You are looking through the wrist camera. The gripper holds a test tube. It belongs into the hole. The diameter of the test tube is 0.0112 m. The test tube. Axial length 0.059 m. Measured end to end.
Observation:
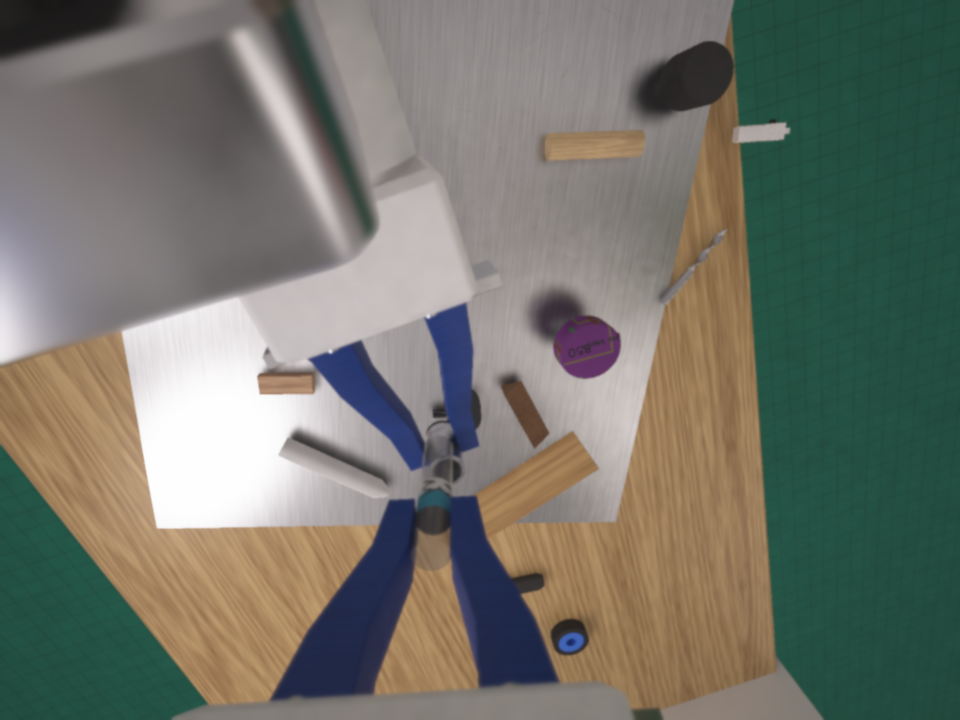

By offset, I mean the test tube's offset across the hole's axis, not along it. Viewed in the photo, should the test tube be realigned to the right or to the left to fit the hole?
Right
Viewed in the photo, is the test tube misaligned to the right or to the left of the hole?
Left
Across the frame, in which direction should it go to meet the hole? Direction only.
right
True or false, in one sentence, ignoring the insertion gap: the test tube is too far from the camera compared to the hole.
False, it is not too far from the camera.
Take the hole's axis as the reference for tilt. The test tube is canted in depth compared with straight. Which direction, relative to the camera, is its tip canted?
Away from the camera
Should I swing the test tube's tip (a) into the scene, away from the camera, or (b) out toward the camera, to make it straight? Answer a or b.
b
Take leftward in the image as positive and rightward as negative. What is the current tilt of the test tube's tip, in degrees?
-6°
